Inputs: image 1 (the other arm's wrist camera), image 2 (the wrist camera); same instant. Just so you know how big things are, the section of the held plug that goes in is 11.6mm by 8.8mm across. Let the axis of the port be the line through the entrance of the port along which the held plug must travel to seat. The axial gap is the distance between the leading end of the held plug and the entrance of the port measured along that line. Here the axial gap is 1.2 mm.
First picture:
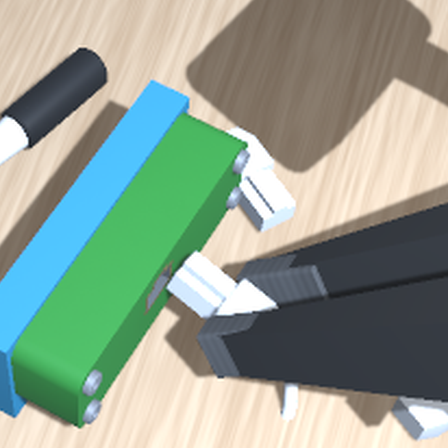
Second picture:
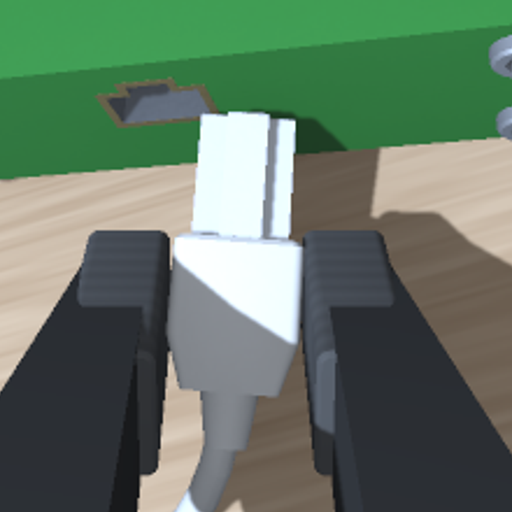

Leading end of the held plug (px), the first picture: [180, 268]
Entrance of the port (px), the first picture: [158, 287]
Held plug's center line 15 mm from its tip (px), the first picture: [223, 303]
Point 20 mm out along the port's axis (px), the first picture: [224, 321]
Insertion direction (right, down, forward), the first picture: [-0.86, -0.47, 0.19]
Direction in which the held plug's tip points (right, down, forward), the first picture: [-0.78, -0.63, 0.01]
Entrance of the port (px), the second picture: [159, 106]
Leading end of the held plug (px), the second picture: [248, 121]
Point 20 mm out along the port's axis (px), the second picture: [148, 260]
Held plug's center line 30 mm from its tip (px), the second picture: [230, 372]
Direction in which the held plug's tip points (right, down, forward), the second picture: [0.07, -0.94, 0.33]
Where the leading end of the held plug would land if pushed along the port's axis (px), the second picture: [248, 113]
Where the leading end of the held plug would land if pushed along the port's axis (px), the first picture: [177, 267]

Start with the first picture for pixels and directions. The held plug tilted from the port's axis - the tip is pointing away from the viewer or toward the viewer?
Toward

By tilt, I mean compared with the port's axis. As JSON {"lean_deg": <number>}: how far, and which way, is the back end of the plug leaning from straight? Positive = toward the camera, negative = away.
{"lean_deg": -8}

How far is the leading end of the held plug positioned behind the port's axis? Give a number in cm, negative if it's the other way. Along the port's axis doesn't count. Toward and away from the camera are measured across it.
0.88

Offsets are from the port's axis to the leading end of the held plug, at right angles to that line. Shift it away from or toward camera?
Toward

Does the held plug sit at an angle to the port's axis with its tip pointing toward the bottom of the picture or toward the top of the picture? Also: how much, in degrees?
Up, 12°

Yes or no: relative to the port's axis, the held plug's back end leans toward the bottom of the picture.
Yes

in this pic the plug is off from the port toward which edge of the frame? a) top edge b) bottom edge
a

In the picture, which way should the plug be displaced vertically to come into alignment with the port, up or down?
Down

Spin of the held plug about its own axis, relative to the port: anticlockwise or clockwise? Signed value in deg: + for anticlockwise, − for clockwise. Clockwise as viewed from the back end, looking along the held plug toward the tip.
-14

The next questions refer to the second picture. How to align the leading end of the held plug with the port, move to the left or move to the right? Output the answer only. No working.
Left

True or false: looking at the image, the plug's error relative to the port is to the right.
True
